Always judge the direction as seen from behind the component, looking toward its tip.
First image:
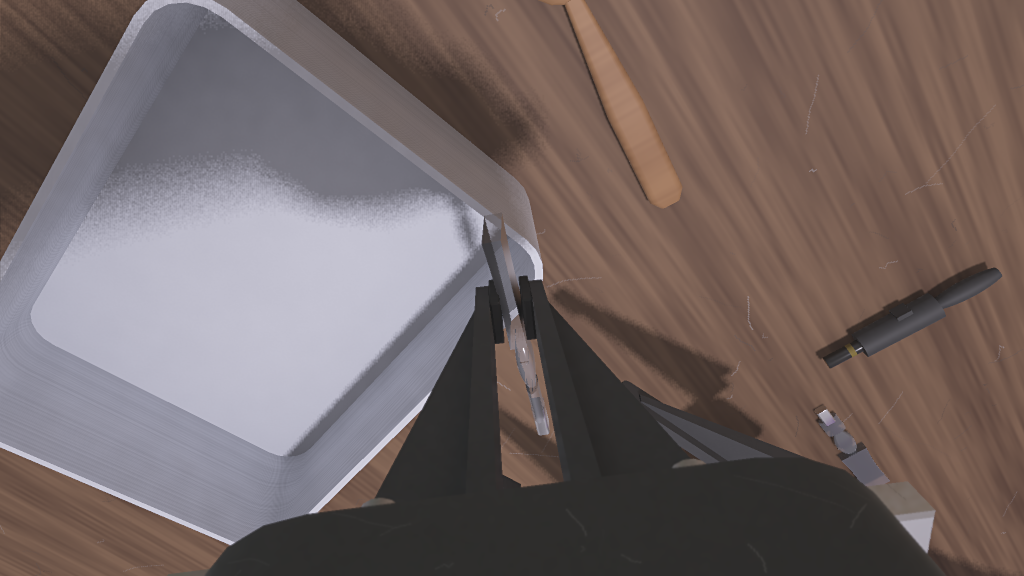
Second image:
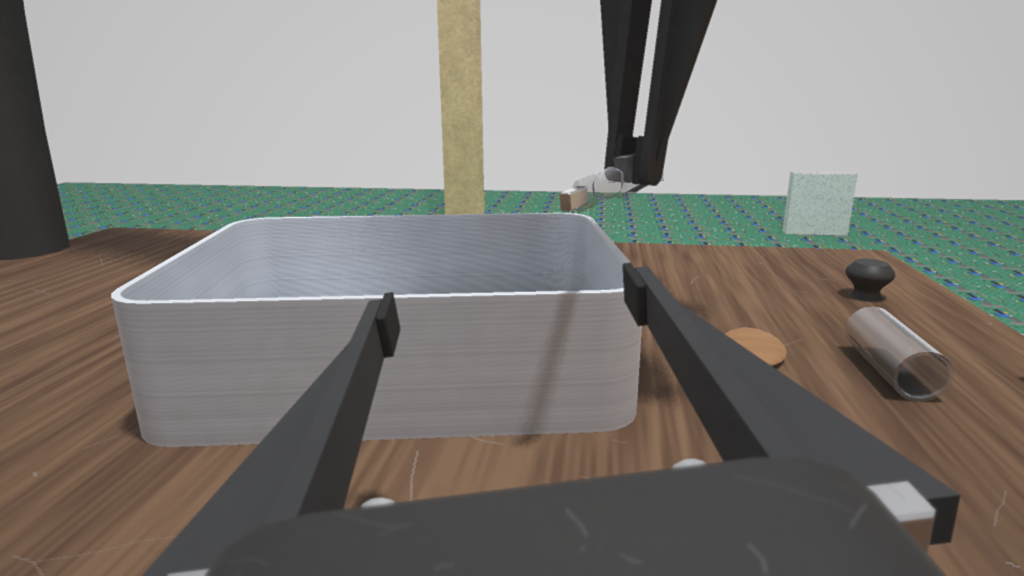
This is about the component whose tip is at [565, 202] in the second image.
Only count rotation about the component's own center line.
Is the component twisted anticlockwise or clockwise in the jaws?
Clockwise
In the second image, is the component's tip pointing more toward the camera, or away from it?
Toward
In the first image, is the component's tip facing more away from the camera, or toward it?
Away
